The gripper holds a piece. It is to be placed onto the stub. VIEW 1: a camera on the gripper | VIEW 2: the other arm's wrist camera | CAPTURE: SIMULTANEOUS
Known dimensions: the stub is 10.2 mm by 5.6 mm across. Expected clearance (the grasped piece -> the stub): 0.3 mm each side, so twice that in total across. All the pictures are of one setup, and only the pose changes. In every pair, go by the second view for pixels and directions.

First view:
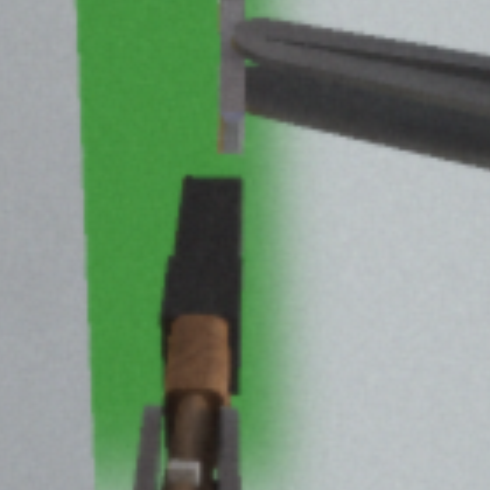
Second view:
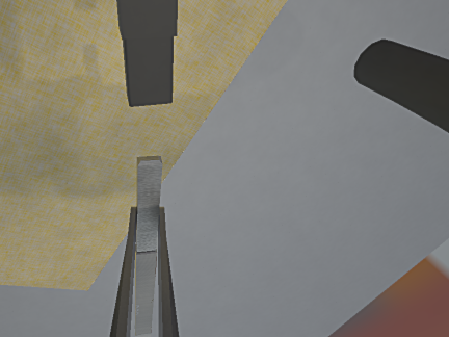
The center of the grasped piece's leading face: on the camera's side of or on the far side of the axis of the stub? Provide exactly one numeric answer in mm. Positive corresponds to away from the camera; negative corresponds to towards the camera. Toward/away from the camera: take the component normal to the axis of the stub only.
3.1

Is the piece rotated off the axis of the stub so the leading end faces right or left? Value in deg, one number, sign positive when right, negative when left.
3

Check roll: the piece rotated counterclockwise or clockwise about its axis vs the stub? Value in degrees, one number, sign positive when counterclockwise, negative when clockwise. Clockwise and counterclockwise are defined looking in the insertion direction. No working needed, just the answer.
2
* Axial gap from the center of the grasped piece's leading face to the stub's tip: 26.5 mm

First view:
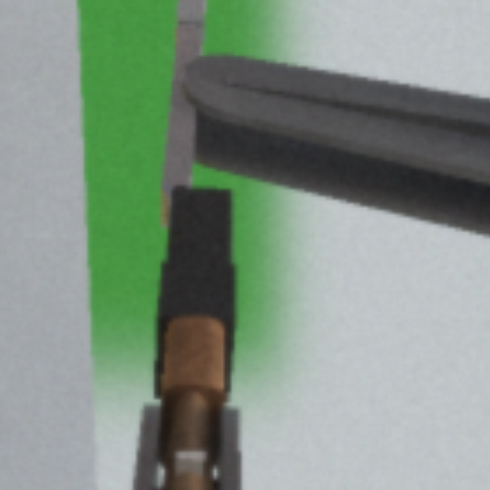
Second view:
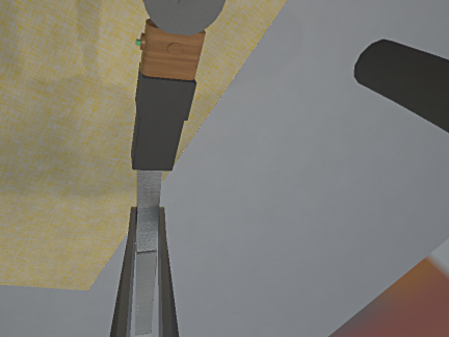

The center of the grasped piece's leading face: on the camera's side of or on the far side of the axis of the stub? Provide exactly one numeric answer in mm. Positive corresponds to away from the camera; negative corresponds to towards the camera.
-4.9

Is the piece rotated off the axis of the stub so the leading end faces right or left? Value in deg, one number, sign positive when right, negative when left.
-6

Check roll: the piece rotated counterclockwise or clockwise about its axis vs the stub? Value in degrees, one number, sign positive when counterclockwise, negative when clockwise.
0
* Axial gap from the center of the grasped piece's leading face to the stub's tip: 2.5 mm

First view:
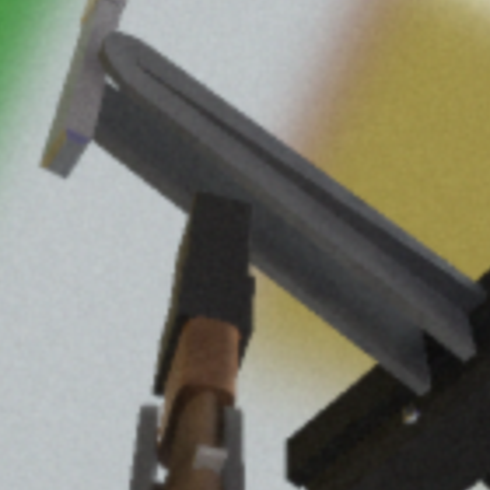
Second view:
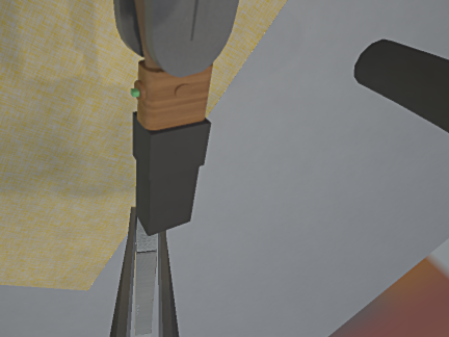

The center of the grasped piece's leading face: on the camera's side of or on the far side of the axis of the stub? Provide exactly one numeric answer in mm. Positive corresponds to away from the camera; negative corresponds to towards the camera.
-30.6

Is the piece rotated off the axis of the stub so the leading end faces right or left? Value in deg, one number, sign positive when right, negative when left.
0

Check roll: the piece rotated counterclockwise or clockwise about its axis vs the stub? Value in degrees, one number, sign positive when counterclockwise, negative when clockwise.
17
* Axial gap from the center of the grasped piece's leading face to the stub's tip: 0.6 mm
